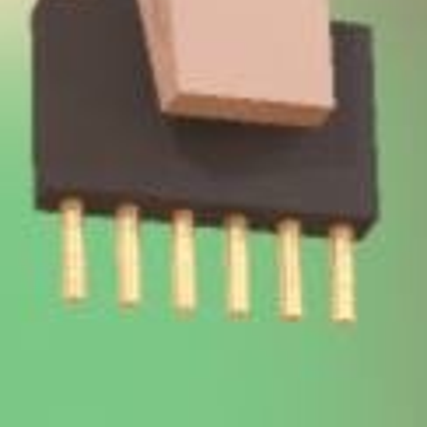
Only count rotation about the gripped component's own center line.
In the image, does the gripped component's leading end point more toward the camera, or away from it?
toward
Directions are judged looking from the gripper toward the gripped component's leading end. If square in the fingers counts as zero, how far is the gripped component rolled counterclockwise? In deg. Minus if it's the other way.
-9
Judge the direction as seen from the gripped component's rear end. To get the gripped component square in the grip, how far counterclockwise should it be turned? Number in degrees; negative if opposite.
9
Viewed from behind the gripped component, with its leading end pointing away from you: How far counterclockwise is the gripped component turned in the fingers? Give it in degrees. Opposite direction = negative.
-9
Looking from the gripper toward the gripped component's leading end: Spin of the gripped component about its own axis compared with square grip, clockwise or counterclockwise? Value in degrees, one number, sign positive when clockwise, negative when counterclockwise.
9
